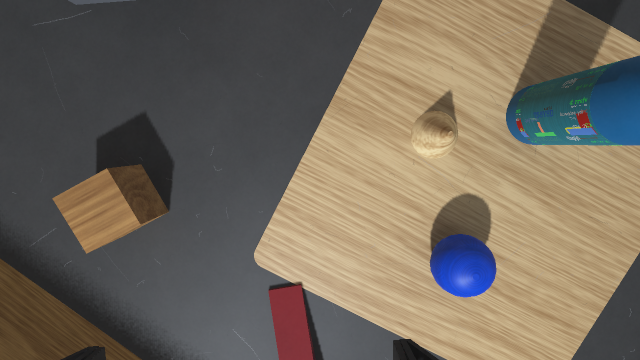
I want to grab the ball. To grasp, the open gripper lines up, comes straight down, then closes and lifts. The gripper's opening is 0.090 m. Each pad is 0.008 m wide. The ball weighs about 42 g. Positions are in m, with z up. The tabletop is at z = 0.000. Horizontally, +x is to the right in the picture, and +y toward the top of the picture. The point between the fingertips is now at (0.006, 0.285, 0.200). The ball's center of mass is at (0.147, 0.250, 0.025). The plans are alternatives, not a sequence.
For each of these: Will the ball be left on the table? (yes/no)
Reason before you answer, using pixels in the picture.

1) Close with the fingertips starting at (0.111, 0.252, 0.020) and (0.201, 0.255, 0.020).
Open fingertips: (418, 259) and (524, 257)
Their height above the table: 0.020 m
Way in: clear.
The fingers overlap it by 0.031 m from their tips.
Width at the pads: 0.050 m
Once gripped, the pads press on it head-on.
Weight: about 42 g
Center of mass: (461, 265), 0.004 m horizontally from the middle of where it's gripped
The pads can hold that.
Answer: no

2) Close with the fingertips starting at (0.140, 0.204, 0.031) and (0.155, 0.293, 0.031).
Open fingertips: (453, 319) and (476, 215)
Their height above the table: 0.031 m
Way in: clear.
The fingers overlap it by 0.020 m from their tips.
Width at the pads: 0.048 m
Once gripped, the pads press on it about 10° from head-on.
Weight: about 42 g
Center of mass: (461, 265), 0.000 m horizontally from the middle of where it's gripped
The pads can hold that.
Answer: no

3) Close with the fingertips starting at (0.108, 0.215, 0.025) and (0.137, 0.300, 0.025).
Open fingertips: (413, 303) and (452, 205)
Their height above the table: 0.025 m
Way in: clear.
The fingers overlap it by 0.015 m from their tips.
They meet a corner or a slope.
That's too steep for friction to hold.
Answer: yes

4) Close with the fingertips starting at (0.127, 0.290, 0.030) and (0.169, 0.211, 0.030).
Open fingertips: (442, 218) and (488, 311)
Their height above the table: 0.030 m
Way in: clear.
The fingers overlap it by 0.021 m from their tips.
Width at the pads: 0.048 m
Once gripped, the pads press on it about 10° from head-on.
Weight: about 42 g
Center of mass: (461, 265), 0.002 m horizontally from the middle of where it's gripped
The pads can hold that.
Answer: no
